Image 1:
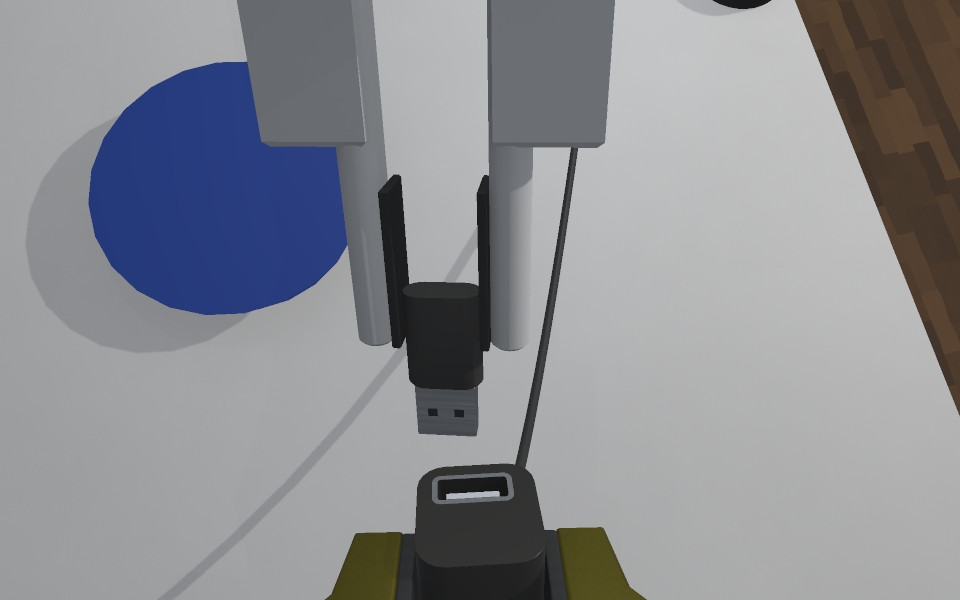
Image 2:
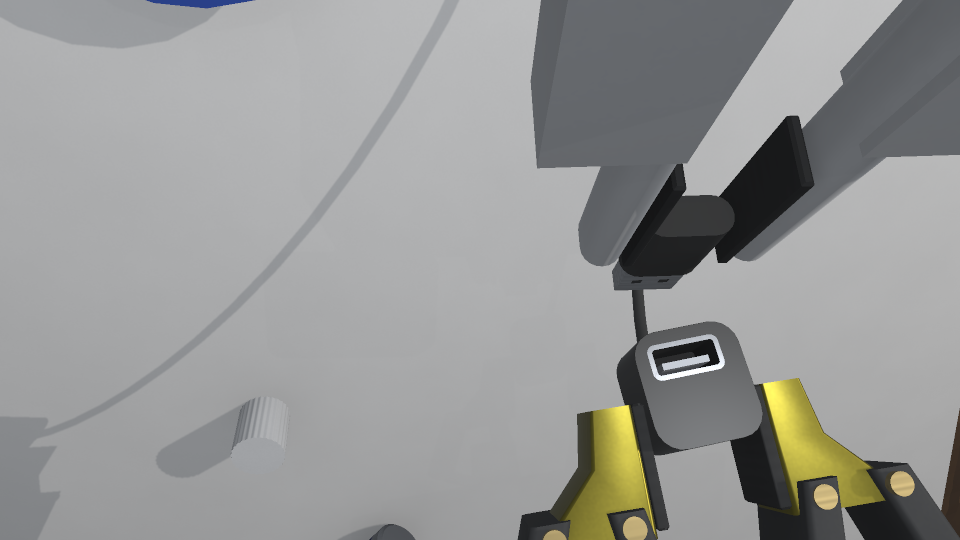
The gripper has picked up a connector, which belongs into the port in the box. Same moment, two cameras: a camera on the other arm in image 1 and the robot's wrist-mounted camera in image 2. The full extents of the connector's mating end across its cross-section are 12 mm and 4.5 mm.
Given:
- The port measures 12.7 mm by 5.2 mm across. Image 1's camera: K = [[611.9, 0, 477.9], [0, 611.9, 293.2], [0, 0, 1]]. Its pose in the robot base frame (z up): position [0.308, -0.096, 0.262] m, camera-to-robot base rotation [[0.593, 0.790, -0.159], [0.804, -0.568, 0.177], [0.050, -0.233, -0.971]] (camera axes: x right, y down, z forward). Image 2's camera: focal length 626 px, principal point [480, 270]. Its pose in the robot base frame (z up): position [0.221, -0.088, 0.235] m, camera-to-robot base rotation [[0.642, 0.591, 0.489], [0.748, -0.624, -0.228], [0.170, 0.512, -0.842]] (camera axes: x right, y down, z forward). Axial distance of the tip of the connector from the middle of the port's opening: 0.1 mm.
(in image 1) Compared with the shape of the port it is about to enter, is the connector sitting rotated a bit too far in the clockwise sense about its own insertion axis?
Yes
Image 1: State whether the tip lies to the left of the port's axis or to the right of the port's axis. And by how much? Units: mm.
4 mm left
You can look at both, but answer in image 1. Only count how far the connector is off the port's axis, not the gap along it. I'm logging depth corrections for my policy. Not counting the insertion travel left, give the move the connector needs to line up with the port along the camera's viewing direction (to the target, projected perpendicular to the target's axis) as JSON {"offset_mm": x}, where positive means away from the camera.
{"offset_mm": -17}
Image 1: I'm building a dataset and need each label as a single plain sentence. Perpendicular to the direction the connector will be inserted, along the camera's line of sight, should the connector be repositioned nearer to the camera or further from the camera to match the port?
It should be repositioned nearer to the camera.
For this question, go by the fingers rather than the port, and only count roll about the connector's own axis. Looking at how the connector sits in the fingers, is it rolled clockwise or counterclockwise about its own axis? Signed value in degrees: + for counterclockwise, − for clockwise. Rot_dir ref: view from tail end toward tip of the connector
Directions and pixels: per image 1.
0.0
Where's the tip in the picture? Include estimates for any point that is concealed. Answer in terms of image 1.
[448, 429]
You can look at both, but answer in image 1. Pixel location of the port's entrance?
[472, 488]
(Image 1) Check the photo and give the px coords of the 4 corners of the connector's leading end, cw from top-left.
[422, 421], [478, 423], [476, 437], [418, 434]
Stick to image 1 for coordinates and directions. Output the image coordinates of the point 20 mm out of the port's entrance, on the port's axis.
[469, 395]
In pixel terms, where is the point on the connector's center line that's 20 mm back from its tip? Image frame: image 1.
[444, 344]
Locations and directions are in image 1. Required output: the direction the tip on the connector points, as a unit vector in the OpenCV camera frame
[0.02, 0.91, 0.42]
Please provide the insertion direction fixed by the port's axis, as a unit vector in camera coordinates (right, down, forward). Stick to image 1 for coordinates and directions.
[0.02, 0.91, 0.42]
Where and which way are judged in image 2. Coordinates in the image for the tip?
[641, 279]
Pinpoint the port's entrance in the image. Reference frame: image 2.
[685, 357]
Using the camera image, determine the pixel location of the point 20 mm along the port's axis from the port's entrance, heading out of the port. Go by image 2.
[722, 332]
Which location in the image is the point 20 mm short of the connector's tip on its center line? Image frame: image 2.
[668, 243]
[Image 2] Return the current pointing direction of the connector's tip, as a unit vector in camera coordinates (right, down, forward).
[0.00, 0.34, 0.94]
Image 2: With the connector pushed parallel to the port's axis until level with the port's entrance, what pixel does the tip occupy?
[641, 280]
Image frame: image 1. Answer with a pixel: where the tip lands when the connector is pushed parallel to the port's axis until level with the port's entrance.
[448, 429]
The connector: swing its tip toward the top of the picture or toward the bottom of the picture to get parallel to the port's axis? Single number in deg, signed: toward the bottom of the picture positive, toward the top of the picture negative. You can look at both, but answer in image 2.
0.0
